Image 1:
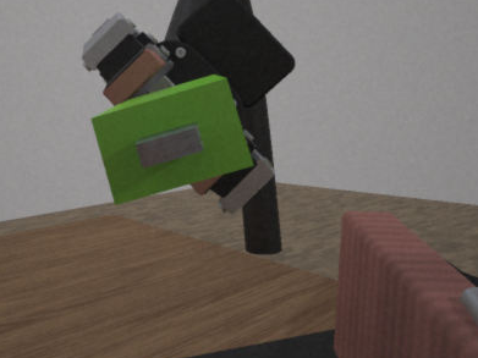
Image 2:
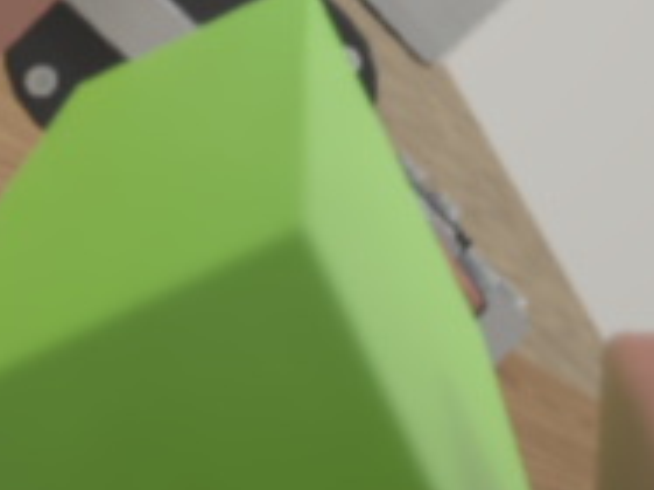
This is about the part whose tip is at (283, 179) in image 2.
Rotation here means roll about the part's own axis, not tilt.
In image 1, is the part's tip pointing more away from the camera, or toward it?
toward
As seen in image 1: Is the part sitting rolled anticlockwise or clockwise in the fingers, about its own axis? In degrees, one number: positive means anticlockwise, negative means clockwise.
-28
